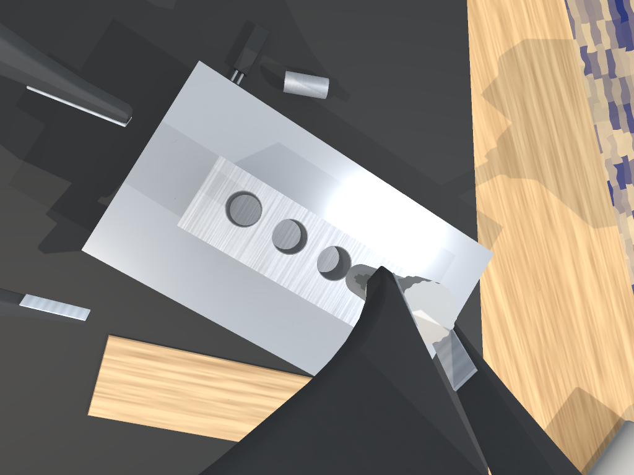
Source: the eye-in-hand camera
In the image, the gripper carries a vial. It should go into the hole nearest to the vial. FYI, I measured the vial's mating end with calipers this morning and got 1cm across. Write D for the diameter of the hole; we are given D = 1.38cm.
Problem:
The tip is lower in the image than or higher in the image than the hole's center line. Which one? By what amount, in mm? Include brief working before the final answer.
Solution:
Tip at (359, 278), hole at (334, 263)
Gap along the axis ≈ 31.3 mm
Pushed straight in, it lands at (340, 267)
Its miss has a component of 3.8 px toward the bottom of the picture
Scale that way ≈ 2.45 px/mm
Offset = 3.8 / 2.45 = 1.6 mm
=> 1.6 mm lower
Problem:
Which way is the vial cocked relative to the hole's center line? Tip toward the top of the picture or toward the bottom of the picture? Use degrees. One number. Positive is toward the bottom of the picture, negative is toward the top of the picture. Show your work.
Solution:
Tip at (359, 278)
50 mm back along its center line: (418, 308)
If it were straight, that would be at (422, 316)
The difference has a component of 8.4 px toward the top of the picture
At about 4.84 px/mm, that's 8.4 / 4.84 = 1.7 mm
Its back end leans asin(1.7 / 50) = 2° that way, so its tip points toward the bottom of the picture
=> +2
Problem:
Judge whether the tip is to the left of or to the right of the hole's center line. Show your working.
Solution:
Tip at (359, 278), hole at (334, 263)
Gap along the axis ≈ 31.3 mm
Pushed straight in, it lands at (340, 267)
Its miss has a component of 5.6 px right
Scale that way ≈ 2.42 px/mm
Offset = 5.6 / 2.42 = 2.3 mm
=> right
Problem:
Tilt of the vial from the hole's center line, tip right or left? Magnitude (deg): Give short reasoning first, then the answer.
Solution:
Tip at (359, 278)
50 mm back along its center line: (418, 308)
If it were straight, that would be at (422, 316)
The difference has a component of 4.2 px left
At about 4.66 px/mm, that's 4.2 / 4.66 = 0.9 mm
Its back end leans asin(0.9 / 50) = 1° that way, so its tip points right
=> 1° right
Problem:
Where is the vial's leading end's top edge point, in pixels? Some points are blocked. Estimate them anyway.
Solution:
(359, 265)
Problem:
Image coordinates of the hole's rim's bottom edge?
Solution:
(334, 280)
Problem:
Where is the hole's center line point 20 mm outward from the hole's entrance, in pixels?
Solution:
(345, 269)
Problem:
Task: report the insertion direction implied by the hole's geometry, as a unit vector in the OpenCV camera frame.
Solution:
[-0.15, -0.06, 0.99]
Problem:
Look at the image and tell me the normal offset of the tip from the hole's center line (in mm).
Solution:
2.8
